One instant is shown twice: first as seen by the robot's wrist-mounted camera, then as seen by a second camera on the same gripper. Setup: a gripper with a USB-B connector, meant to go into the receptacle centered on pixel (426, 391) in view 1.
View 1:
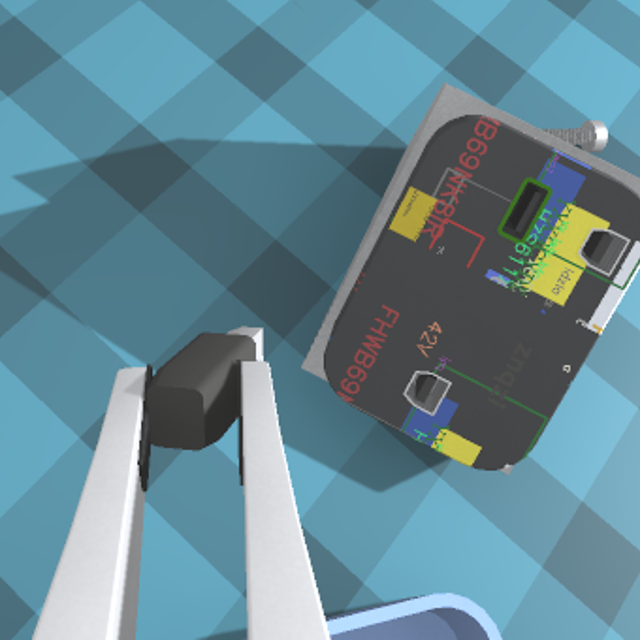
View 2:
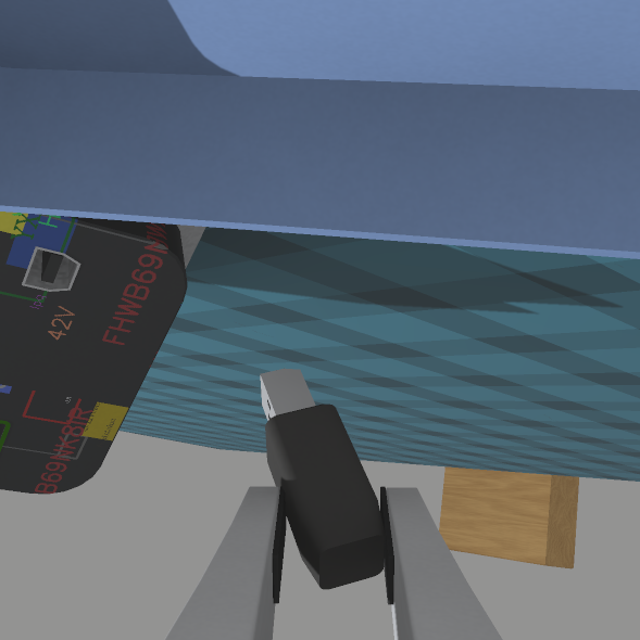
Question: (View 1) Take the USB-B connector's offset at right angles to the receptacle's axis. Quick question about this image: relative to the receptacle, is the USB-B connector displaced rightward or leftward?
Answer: It's displaced leftward.
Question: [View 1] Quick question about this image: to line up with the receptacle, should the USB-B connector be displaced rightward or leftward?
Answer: It should be displaced rightward.
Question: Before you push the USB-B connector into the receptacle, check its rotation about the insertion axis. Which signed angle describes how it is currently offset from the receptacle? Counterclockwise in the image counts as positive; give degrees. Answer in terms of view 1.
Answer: +27°
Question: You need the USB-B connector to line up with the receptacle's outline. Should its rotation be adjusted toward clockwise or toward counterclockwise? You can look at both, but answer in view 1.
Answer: It should be adjusted toward clockwise.
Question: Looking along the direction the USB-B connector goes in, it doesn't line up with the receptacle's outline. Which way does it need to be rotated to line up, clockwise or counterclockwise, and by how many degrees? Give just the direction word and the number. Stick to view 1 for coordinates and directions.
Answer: clockwise 27
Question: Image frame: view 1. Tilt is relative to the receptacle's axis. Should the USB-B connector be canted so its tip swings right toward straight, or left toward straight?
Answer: Left
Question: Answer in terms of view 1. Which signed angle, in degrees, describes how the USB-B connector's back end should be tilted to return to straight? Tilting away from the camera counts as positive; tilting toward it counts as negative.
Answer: -2°
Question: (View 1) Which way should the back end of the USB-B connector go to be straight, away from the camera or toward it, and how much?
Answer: Toward the camera, 2 degrees.
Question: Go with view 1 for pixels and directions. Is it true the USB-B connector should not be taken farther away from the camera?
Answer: No
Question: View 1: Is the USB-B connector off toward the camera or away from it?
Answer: toward
